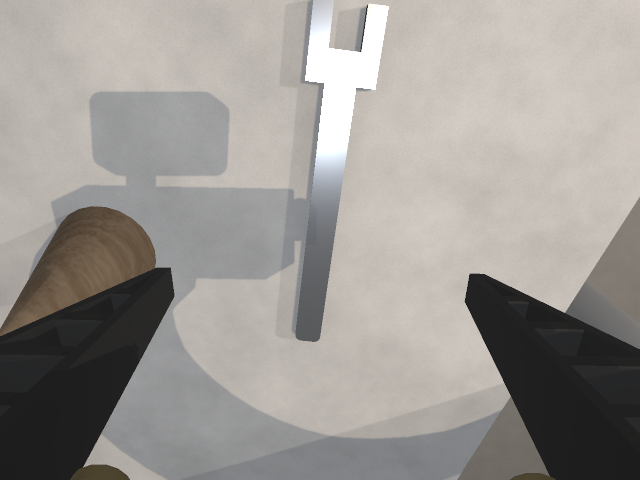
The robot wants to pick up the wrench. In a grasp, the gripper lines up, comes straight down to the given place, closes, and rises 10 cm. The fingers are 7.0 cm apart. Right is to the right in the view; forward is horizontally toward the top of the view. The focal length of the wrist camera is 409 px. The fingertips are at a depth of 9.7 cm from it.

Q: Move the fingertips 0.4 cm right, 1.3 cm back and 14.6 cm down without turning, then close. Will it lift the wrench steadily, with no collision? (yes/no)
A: yes

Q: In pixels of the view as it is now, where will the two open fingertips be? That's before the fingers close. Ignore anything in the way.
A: [268, 180] and [389, 182]

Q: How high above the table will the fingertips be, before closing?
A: 0.6 cm
